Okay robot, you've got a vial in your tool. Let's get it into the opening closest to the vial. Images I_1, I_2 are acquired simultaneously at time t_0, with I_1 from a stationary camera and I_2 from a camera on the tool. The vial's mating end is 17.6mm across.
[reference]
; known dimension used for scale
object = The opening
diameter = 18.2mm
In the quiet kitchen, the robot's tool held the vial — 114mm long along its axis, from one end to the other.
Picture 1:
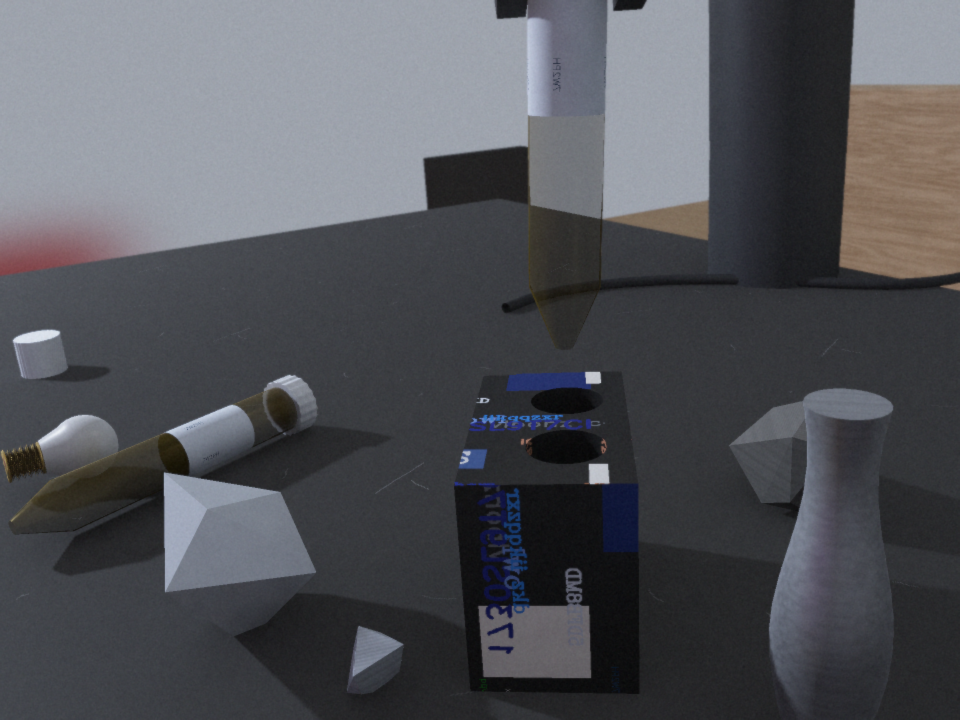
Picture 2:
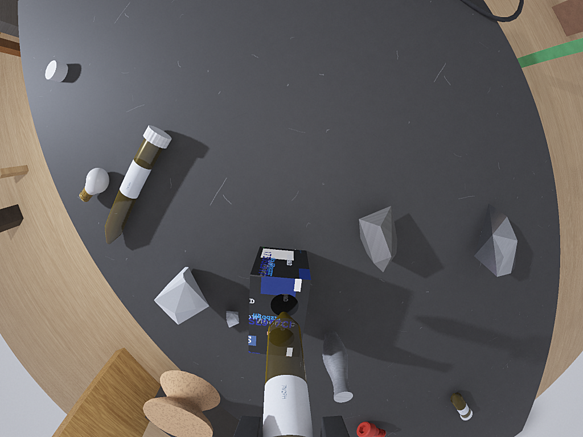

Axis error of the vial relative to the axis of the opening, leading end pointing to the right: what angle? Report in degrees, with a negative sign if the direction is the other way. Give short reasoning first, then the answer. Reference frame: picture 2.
Leading end at (283, 314)
50 mm back along its center line: (285, 377)
If it were straight, that would be at (281, 377)
The difference has a component of 4.7 px to the right
At about 2.31 px/mm, that's 4.7 / 2.31 = 2.0 mm
Its tail end leans asin(2.0 / 50) = 2° that way, so its leading end points to the left
So: -2
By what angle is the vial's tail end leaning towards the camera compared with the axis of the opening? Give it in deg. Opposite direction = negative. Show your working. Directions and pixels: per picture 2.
If it were straight, the vial would be seen about 35° from end-on
It's seen about 35° from end-on
Its tail end leans 35 - 35 = 0°
So: 0
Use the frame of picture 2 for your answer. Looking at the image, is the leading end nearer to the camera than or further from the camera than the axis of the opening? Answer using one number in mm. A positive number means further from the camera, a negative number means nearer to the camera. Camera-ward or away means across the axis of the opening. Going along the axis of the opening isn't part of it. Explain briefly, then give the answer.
Picture 2: leading end at (283, 314), opening at (284, 305)
Picture 1: leading end at (564, 347), opening at (566, 400)
Let g be the gap along the axis, d the offset away from picture 2's camera, and s the offset to the right in picture 2
s ≈ -0.2 mm
In picture 2 it looks 5.5 mm out along the axis: 0.55 g + 0.84 d = 5.5
In picture 1 it looks 13.3 mm out along the axis: 0.93 g - 0.37 d + 0.01 s = 13.3
Solving: g = 13.4 mm, d = -2.2 mm
So: -2.2
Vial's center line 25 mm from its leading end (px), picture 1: (565, 248)
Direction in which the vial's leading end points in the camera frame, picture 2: [-0.04, -0.23, 0.97]
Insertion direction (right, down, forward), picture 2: [0.00, -0.23, 0.97]
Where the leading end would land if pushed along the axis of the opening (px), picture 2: (284, 302)
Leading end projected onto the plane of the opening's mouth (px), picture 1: (565, 397)
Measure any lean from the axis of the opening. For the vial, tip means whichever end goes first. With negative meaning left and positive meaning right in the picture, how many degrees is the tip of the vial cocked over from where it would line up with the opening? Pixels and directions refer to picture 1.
-2°
